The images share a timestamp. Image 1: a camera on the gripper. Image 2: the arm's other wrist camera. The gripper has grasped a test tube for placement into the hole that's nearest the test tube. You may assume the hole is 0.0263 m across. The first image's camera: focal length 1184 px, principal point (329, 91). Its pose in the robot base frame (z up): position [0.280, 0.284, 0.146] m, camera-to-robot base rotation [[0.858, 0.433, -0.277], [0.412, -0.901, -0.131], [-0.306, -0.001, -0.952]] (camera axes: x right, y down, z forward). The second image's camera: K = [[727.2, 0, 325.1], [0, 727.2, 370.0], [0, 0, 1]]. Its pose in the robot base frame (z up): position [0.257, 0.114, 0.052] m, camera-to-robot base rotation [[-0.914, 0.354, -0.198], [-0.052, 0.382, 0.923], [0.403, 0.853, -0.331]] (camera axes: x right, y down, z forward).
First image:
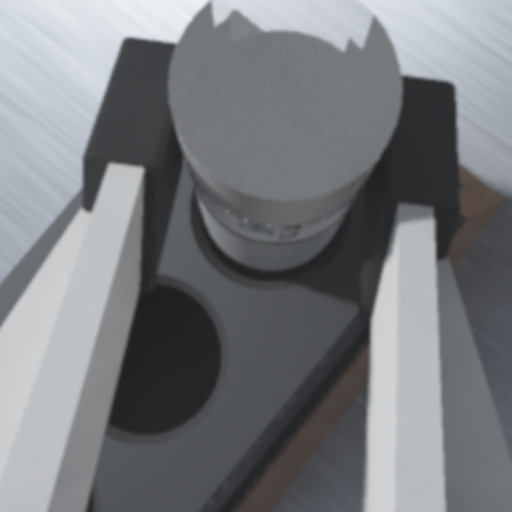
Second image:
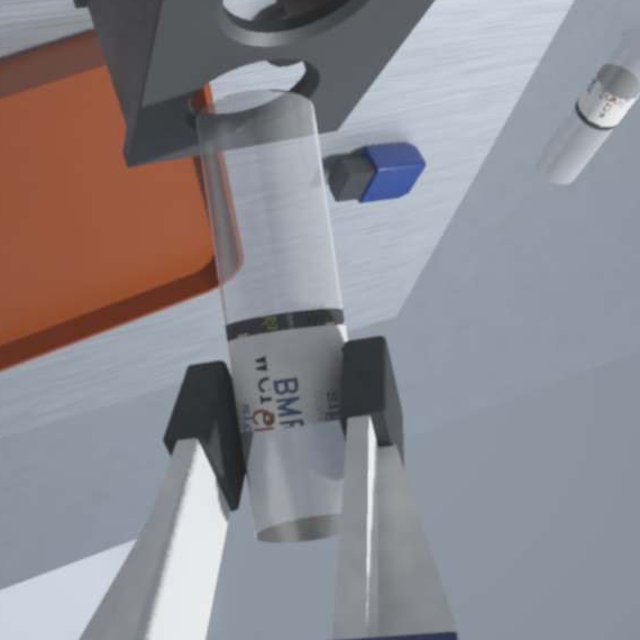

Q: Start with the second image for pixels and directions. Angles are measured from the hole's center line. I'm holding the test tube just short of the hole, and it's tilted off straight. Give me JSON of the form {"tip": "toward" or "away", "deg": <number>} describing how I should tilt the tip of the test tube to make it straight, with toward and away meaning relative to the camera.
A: {"tip": "away", "deg": 2}
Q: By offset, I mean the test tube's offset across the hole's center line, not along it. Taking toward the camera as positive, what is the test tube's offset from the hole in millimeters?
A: -1.0 mm
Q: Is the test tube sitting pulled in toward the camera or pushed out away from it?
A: Pushed out away from the camera, 1.0 mm.
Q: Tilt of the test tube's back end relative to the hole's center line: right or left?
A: Left
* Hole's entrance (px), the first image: (270, 207)
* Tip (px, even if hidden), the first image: (272, 200)
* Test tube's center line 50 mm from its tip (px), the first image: (278, 149)
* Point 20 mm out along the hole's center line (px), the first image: (249, 188)
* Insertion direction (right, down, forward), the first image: [0.12, 0.25, 0.96]
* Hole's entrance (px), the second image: (252, 99)
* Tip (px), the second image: (254, 111)
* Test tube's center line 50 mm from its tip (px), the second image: (288, 347)
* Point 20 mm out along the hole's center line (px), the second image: (282, 188)
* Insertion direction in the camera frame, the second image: [-0.32, -0.95, 0.05]
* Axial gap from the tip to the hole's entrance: 2.2 mm
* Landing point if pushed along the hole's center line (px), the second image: (251, 101)
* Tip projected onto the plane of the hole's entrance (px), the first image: (274, 202)
